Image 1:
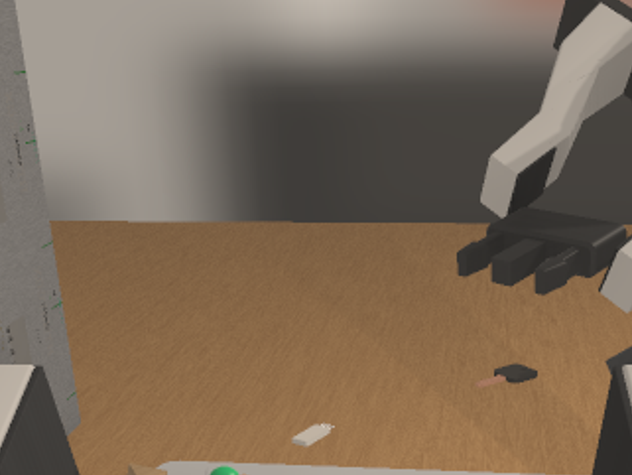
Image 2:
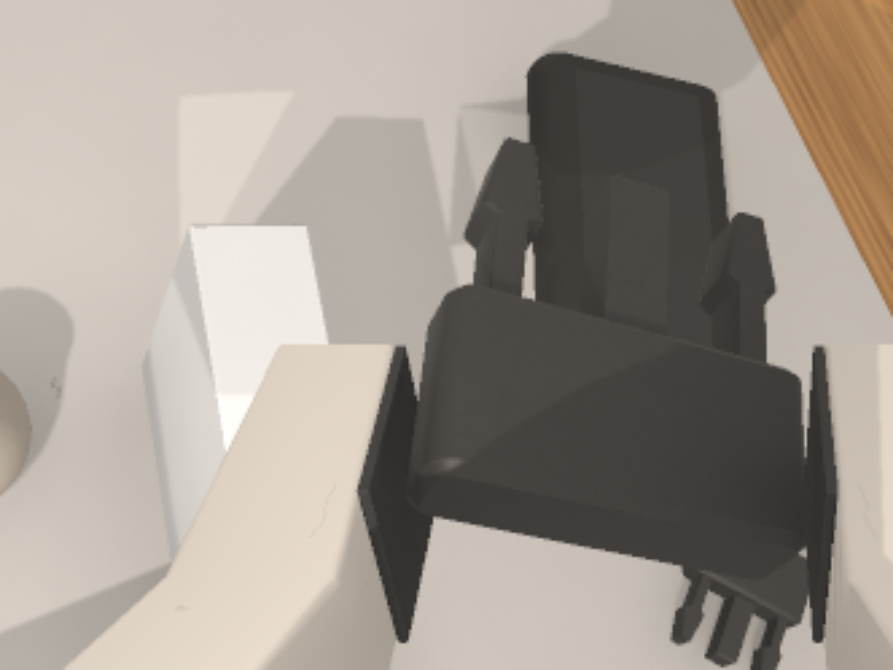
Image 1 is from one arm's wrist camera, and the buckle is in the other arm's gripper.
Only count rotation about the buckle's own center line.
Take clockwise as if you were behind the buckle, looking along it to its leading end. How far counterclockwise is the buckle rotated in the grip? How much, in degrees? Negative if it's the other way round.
-26
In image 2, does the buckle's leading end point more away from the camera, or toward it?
Away
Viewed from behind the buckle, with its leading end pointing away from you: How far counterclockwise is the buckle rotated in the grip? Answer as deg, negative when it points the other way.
-26
